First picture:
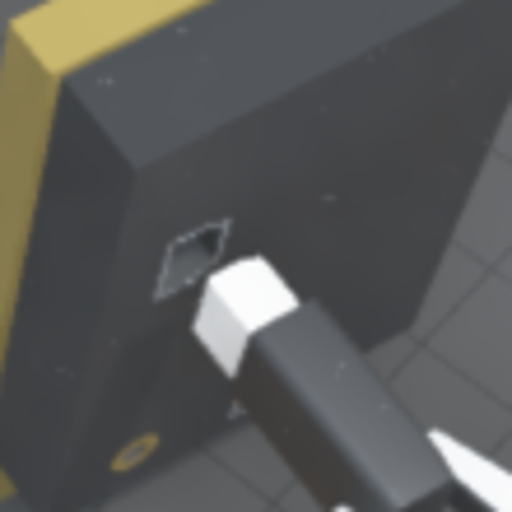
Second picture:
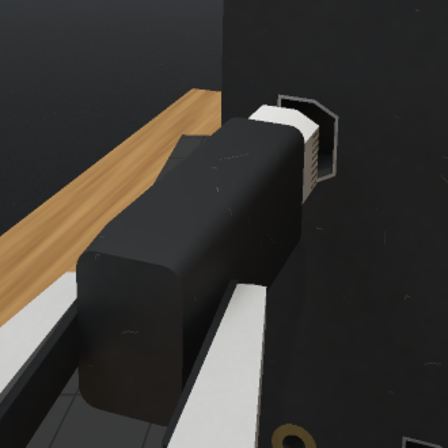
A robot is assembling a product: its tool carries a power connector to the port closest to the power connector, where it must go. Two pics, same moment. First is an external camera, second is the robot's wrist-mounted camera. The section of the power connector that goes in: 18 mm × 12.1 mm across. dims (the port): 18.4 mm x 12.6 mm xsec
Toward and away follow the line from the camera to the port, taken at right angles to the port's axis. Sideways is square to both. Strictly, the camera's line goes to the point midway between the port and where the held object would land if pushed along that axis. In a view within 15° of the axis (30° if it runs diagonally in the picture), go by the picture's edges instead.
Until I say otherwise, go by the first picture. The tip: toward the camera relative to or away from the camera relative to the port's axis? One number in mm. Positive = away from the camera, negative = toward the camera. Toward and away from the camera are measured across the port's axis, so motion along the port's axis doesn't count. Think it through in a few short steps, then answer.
The first picture: tip at (227, 289), port at (192, 257)
The second picture: tip at (290, 150), port at (306, 141)
Let g be the gap along the axis, d the offset away from the first picture's camera, and s the offset to the right in the first picture
s ≈ 1.2 mm
In the first picture it looks 8.6 mm out along the axis: 0.94 g + 0.35 d = 8.6
In the second picture it looks -1.5 mm across the axis (right is positive): 0.87 d + 0.49 s = -1.5
Solving: g = 10.0 mm, d = -2.4 mm
Answer: -2.4
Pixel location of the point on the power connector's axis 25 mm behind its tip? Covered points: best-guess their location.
(310, 393)
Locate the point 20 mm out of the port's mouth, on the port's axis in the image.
(257, 337)
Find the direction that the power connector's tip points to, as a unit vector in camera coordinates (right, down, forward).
[-0.50, -0.73, 0.47]
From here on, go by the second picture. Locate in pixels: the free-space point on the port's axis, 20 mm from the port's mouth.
(270, 185)
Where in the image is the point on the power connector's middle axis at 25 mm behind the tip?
(235, 214)
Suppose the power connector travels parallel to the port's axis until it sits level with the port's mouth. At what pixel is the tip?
(307, 130)
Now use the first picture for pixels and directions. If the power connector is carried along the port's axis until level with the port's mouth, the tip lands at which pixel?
(195, 249)
